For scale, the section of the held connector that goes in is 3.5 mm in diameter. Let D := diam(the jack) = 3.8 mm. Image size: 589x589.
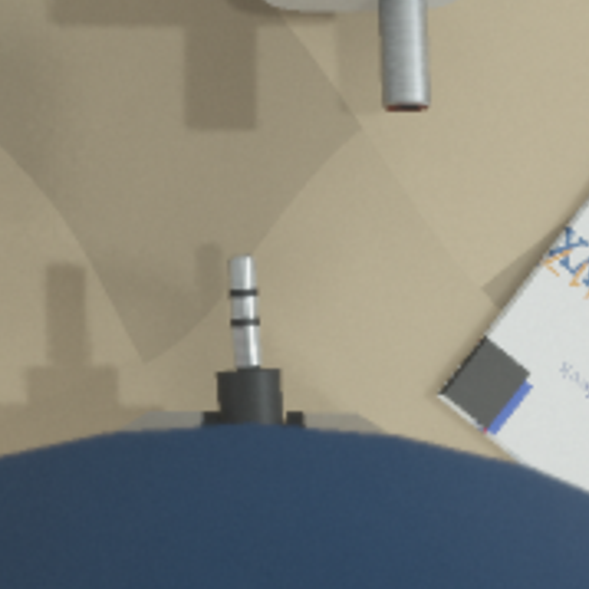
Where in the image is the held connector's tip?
[240, 255]
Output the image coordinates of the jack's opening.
[406, 108]
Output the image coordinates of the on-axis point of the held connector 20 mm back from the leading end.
[251, 419]
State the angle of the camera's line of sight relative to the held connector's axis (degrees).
86°
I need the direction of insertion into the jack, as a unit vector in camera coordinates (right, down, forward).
[-0.01, -1.00, 0.09]
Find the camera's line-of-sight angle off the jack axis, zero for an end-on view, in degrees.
79°
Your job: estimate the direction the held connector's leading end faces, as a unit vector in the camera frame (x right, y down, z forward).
[-0.06, -0.99, 0.09]
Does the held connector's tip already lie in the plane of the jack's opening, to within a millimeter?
No
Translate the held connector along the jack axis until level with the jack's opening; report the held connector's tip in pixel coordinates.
[238, 109]
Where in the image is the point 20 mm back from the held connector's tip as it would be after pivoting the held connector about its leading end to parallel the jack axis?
[243, 419]
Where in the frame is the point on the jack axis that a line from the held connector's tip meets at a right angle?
[410, 252]
